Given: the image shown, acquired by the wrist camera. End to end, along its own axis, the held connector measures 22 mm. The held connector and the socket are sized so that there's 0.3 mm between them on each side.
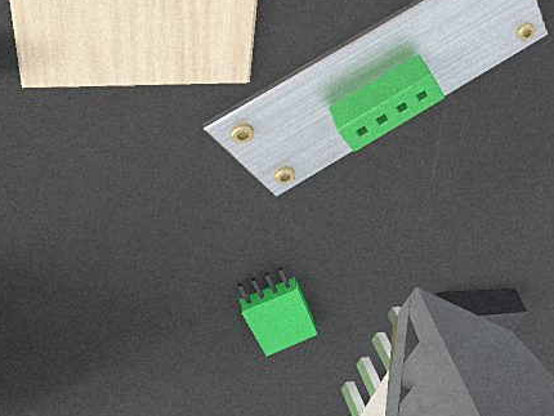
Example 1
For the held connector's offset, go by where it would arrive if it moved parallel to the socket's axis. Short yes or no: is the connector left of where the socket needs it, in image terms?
Yes

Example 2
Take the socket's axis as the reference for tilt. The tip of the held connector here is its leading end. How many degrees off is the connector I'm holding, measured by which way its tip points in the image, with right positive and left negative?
-8.0°

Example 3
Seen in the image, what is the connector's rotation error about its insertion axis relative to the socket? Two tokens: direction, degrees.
anticlockwise 32.3

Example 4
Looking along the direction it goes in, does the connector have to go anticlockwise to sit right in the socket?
No

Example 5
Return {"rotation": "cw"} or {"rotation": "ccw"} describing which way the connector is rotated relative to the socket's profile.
{"rotation": "ccw"}
